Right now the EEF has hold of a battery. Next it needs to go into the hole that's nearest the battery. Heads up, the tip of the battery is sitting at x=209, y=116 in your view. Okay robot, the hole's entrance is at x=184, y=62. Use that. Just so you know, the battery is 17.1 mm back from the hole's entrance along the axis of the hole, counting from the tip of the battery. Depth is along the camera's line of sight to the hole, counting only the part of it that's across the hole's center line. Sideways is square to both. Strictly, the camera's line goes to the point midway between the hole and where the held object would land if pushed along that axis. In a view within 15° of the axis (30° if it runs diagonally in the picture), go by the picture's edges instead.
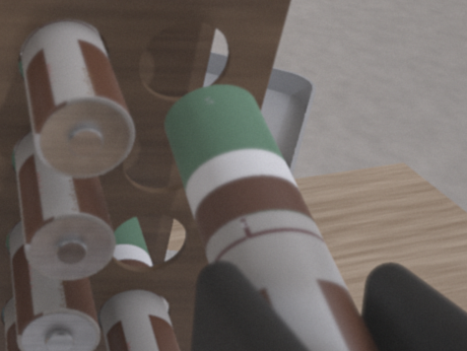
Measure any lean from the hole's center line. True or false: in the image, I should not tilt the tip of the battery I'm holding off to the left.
False

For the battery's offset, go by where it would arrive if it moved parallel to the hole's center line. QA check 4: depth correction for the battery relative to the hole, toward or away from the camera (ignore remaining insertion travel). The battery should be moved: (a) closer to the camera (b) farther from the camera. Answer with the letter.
a

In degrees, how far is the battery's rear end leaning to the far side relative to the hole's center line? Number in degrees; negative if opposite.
10

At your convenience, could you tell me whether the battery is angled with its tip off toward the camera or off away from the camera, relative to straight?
Toward

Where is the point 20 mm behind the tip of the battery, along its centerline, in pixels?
x=242, y=195

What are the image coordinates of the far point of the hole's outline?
x=202, y=95

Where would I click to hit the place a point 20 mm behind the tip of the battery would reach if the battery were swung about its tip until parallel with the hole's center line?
x=245, y=180

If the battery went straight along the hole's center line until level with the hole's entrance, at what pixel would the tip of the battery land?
x=186, y=74
